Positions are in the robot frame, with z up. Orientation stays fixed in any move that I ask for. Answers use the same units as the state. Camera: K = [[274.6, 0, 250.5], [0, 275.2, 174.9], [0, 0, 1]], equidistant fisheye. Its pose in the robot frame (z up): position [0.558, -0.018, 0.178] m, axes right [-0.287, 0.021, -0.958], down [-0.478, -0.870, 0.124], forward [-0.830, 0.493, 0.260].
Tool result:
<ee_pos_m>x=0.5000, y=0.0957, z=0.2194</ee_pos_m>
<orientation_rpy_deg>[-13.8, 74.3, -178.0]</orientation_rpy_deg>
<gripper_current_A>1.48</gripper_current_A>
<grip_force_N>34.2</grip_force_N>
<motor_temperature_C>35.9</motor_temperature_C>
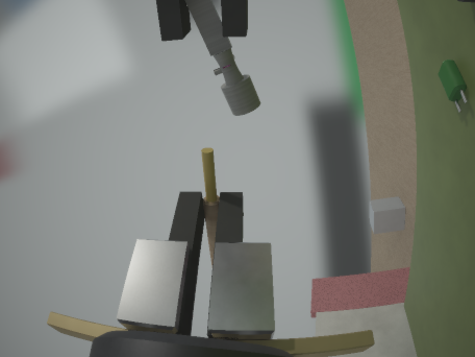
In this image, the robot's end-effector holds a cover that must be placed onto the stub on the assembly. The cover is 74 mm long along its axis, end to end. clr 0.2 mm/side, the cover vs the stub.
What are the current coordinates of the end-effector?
x=0.5000, y=0.0957, z=0.2194
